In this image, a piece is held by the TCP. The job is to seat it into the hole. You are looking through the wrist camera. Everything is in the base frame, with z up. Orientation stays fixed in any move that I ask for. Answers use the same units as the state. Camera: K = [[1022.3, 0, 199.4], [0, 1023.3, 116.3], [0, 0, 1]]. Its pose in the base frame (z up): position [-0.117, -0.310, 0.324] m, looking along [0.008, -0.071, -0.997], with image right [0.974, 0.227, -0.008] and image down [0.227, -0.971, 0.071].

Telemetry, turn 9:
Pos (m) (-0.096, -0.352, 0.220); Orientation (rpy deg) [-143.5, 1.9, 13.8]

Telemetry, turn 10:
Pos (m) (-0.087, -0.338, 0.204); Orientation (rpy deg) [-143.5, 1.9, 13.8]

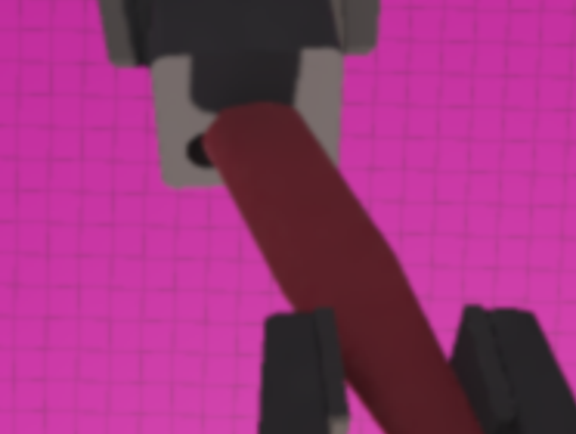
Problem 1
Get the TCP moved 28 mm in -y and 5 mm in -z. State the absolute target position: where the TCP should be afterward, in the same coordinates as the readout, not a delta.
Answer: (-0.087, -0.366, 0.199)
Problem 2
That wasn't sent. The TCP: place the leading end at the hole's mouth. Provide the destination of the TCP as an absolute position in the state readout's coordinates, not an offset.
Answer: (-0.087, -0.344, 0.198)
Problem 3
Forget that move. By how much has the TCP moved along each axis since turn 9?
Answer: (0.009, 0.014, -0.016)
